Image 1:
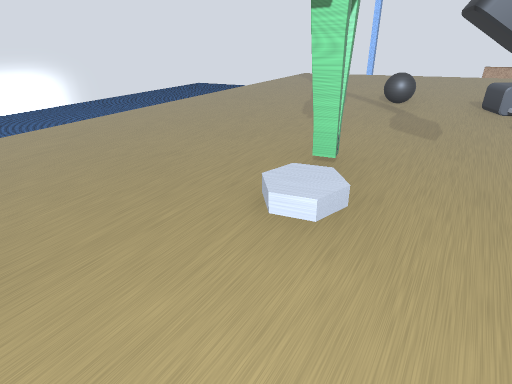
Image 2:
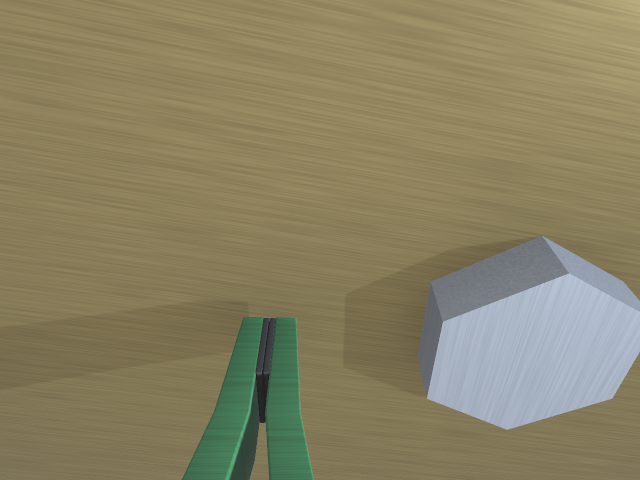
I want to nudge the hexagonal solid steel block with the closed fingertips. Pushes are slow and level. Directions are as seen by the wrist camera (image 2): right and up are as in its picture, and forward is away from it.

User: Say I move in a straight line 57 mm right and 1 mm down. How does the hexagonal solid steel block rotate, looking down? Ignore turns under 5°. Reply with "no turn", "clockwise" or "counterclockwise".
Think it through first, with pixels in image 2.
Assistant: The push goes from [271, 343] to [500, 345].
In image 2, it goes mostly right.
The center of mass is at [523, 341]. Projected to the push's height, it's at [525, 345].
The push's line passes through the center of mass.
Pushing right, through the center of mass, slides it with almost no turn.
Answer: no turn

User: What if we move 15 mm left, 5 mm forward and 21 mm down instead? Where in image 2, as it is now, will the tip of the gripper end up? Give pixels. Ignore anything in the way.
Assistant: [214, 420]

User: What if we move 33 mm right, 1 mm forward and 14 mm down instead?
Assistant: [402, 398]

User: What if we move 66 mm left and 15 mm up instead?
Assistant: [1, 283]
